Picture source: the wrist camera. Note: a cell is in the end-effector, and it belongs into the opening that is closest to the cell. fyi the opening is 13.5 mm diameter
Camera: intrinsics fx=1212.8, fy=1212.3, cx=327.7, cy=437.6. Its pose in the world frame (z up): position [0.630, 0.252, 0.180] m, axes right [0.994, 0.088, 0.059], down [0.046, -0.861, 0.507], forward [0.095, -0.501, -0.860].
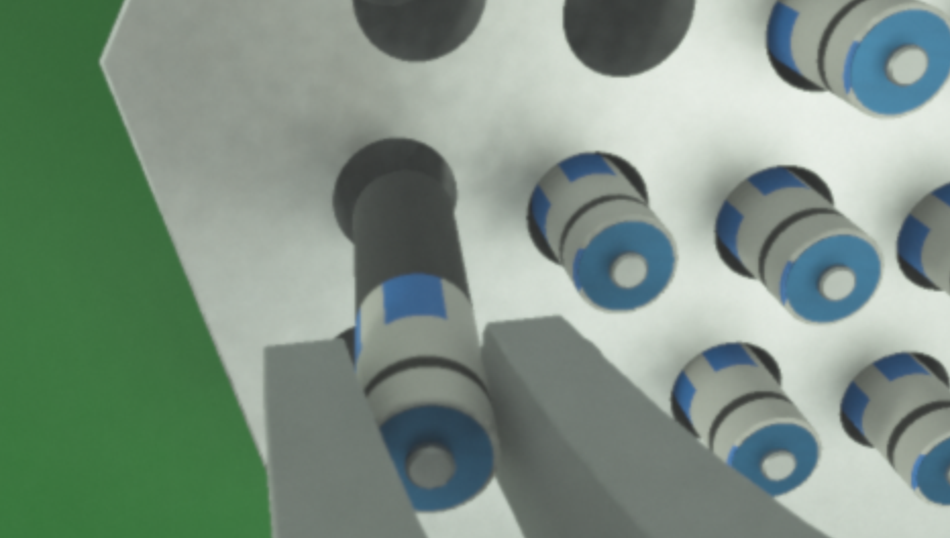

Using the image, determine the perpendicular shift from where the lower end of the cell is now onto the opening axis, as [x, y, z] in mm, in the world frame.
[-0.3, 0.0, 0.0]
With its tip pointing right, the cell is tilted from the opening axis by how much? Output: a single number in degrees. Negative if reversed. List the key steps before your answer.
Tip at [403, 217]
30 mm back along its center line: [419, 363]
If it were straight, that would be at [444, 344]
The difference has a component of 30.0 px left
At about 12.15 px/mm, that's 30.0 / 12.15 = 2.5 mm
Its back end leans asin(2.5 / 30) = 5° that way, so its tip points right
=> +5
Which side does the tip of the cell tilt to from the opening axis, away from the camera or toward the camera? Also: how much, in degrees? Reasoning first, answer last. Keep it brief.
Tip at [403, 217]
30 mm back along its center line: [419, 363]
If it were straight, that would be at [444, 344]
The difference has a component of 11.2 px away from the camera
At about 10.69 px/mm, that's 11.2 / 10.69 = 1.0 mm
Its back end leans asin(1.0 / 30) = 2° that way, so its tip points toward the camera
=> toward, 2°
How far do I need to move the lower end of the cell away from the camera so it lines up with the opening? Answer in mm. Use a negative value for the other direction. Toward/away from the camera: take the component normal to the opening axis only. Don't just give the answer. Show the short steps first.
Tip at [403, 217], opening at [395, 199]
Gap along the axis ≈ 5.4 mm
Pushed straight in, it lands at [397, 199]
Its miss has a component of 1.2 px away from the camera
Scale that way ≈ 8.84 px/mm
Offset = 1.2 / 8.84 = 0.1 mm
=> -0.1
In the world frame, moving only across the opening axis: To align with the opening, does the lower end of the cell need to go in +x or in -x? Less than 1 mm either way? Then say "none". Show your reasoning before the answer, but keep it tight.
Move right ≈ -0.3 mm, along [0.92, 0.40, 0.00]
Move away from the camera ≈ -0.1 mm, along [0.40, -0.92, 0.00]
x: -0.3 × 0.92 + -0.1 × 0.4 = -0.3 mm
=> none
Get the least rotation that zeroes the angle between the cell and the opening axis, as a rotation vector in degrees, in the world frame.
[-4, 4, 0]
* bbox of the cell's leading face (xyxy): [354, 170, 452, 261]
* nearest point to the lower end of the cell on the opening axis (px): [400, 216]
